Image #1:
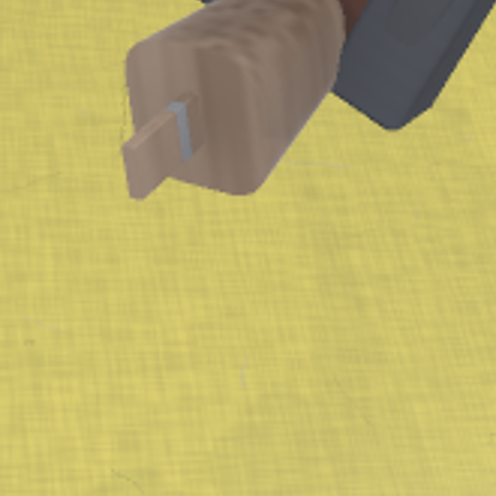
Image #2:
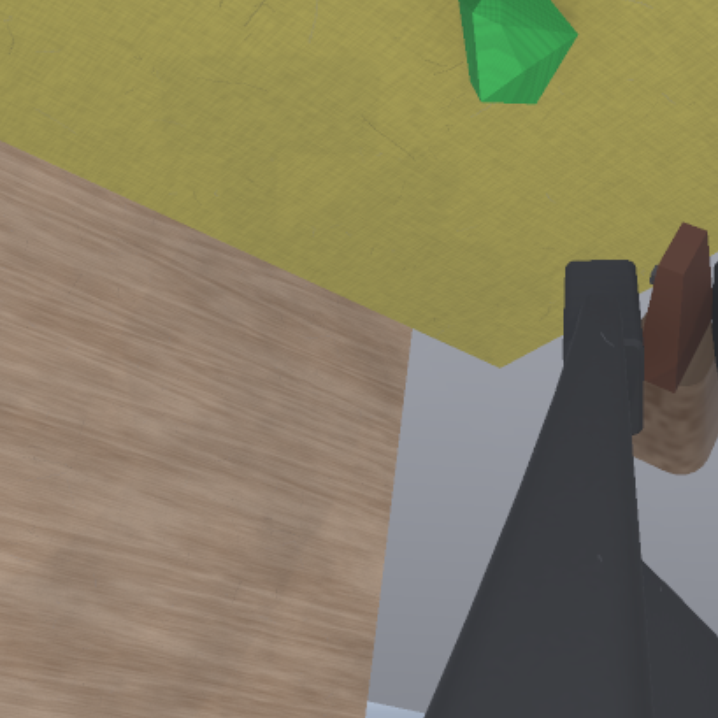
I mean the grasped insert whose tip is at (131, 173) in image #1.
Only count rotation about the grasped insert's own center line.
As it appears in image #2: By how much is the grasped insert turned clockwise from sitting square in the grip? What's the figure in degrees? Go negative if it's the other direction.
27

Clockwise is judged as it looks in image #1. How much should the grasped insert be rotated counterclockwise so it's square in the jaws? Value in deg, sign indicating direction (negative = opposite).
-27

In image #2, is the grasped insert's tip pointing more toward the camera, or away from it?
Away

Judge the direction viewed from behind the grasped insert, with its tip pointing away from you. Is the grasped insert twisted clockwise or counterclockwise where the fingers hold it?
Clockwise
